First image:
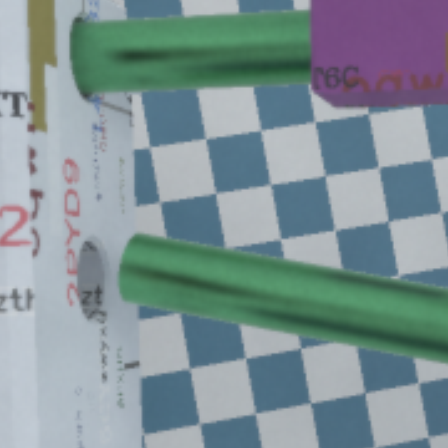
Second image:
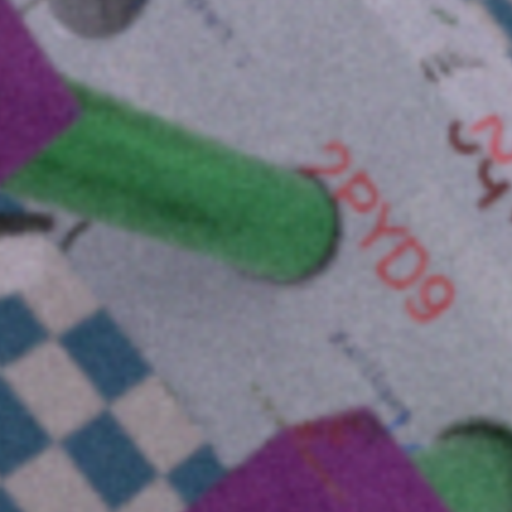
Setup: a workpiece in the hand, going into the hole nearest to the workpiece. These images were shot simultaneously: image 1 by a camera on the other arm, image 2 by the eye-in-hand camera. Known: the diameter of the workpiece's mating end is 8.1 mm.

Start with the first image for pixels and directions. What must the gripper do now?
Swing the workpiece's rear end 11° up in the image and 3° away from the camera, pivoting on its tip. Shift the workpiece 1 mm down in the image and 2 mm away from the camera. Then push it straight in.
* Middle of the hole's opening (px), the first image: (94, 280)
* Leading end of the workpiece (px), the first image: (134, 267)
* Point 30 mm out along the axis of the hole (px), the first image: (349, 275)
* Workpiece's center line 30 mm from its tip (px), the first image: (389, 315)
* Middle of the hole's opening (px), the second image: (282, 227)
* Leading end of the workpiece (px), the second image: (283, 226)
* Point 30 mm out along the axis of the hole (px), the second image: (110, 234)
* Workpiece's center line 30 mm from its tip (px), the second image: (76, 148)
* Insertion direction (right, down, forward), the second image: [0.16, 0.07, 0.98]
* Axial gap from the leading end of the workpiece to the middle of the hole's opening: 6 mm
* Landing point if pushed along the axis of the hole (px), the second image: (310, 225)
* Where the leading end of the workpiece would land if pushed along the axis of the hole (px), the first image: (88, 268)
